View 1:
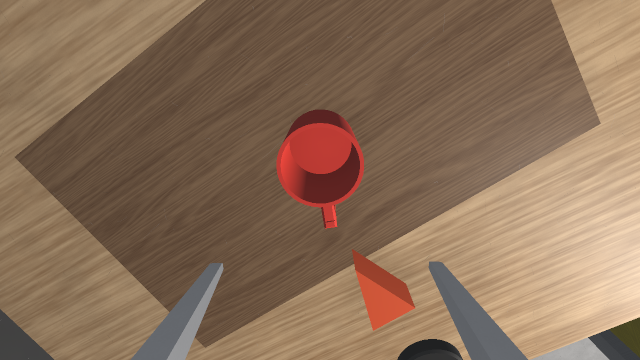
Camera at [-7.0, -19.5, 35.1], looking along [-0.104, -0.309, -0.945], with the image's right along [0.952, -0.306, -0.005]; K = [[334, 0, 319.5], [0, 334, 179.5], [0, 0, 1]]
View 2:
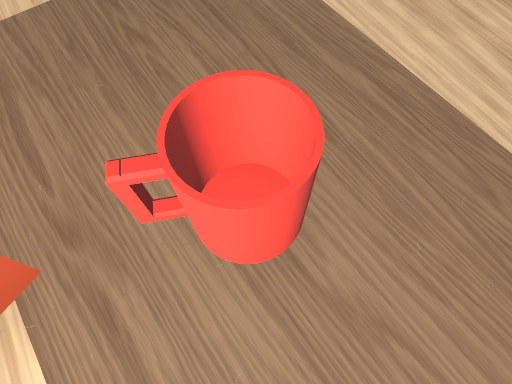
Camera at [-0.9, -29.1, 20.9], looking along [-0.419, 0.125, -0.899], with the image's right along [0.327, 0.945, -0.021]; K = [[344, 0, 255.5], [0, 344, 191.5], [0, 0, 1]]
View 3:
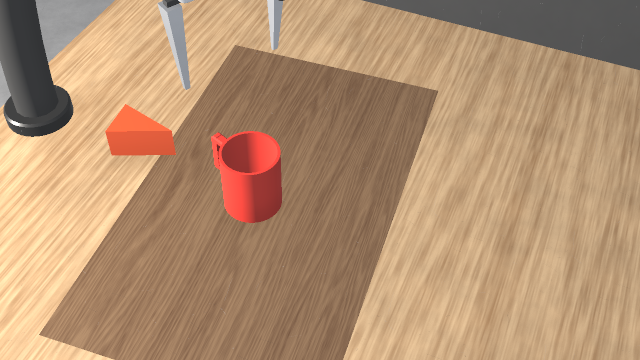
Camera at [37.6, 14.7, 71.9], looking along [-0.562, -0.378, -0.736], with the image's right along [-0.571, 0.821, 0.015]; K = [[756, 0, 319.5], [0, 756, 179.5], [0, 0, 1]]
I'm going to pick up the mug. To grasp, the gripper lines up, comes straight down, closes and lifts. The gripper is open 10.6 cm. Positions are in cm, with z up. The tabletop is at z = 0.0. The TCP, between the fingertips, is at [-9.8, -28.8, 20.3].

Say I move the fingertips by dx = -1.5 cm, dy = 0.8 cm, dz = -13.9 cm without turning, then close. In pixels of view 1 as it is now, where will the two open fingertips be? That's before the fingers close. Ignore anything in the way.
[247, 175] and [364, 174]

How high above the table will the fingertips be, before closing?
6.4 cm

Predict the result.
It's held firmly, and lifts cleanly.

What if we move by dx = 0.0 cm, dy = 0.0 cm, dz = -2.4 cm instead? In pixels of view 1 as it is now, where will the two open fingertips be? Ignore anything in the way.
[234, 242] and [416, 241]

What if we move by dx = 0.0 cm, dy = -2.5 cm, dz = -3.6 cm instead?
[254, 266] and [420, 265]
